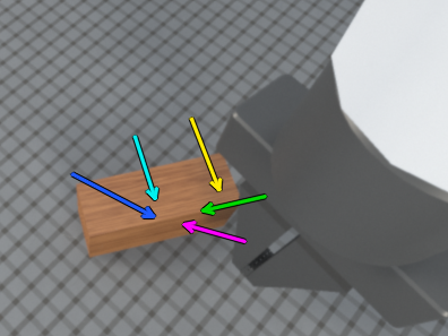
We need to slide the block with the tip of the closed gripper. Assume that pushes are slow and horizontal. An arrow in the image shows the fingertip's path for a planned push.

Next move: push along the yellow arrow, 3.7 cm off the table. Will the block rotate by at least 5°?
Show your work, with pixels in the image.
The push goes from (191, 118) to (219, 189).
In the image, it goes mostly down.
The center of mass is at (154, 206). Projected to the push's height, it's at (157, 197).
The push's line passes right of the center of mass.
Pushing down, right of the center of mass, turns it clockwise.
Answer: Yes.
